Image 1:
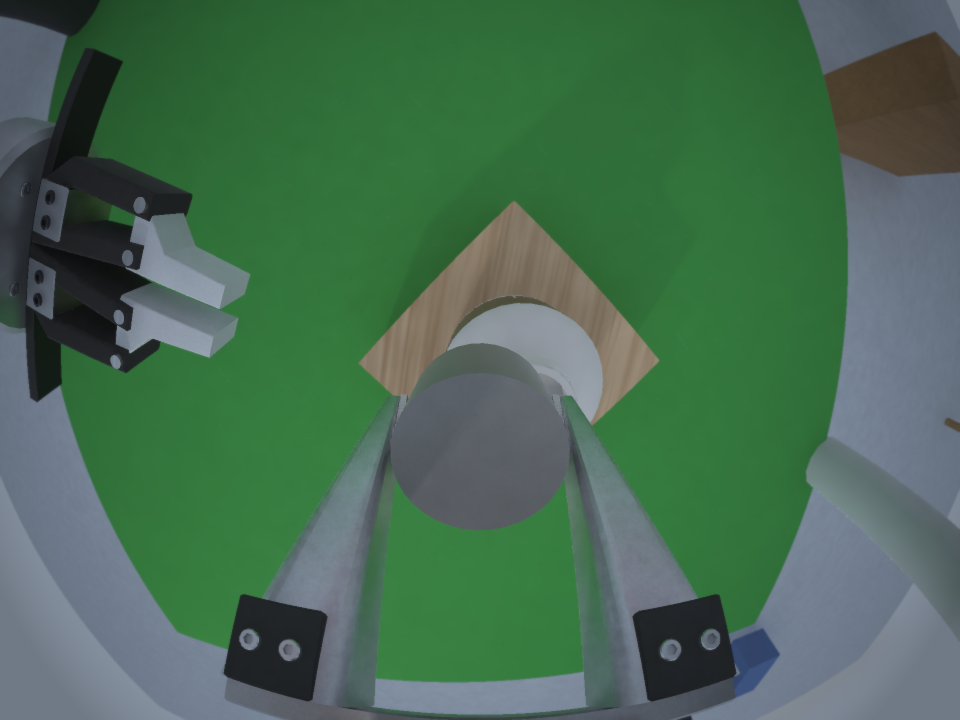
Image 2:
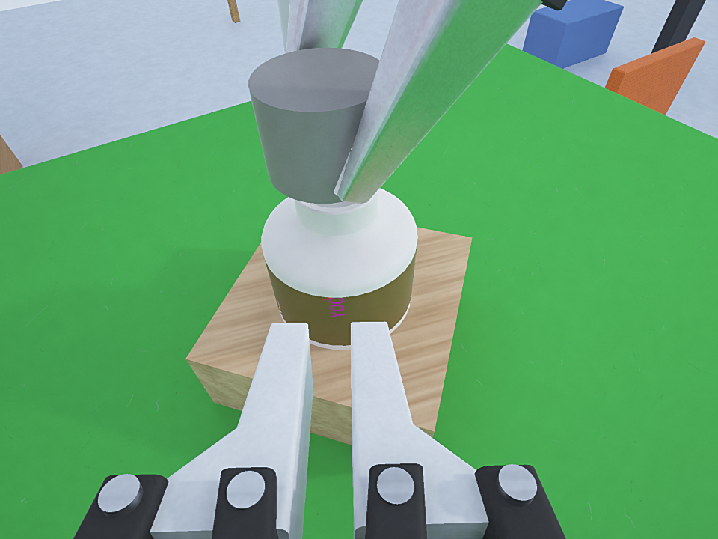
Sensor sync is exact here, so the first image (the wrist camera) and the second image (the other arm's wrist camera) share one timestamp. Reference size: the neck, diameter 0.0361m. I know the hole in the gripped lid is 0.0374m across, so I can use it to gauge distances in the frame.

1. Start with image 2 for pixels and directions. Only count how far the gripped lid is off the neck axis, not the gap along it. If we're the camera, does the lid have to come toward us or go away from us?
away from us
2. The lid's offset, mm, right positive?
-2.3 mm
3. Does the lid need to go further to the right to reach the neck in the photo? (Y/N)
Y
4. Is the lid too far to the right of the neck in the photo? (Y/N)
N
